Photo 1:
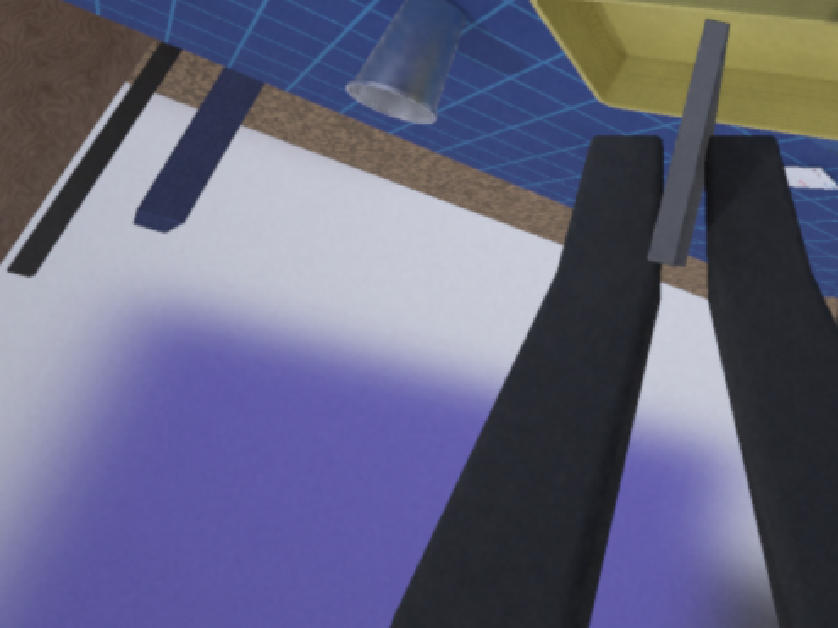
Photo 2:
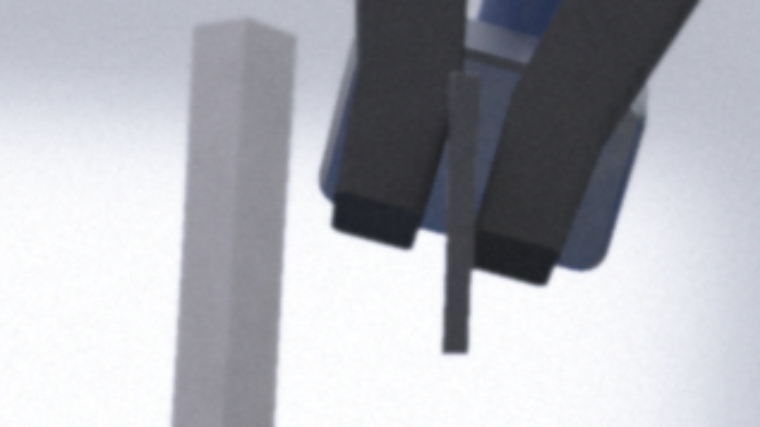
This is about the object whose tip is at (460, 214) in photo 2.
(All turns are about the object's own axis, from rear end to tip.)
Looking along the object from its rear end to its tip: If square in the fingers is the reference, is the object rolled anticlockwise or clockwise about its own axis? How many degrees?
Clockwise, 13 degrees
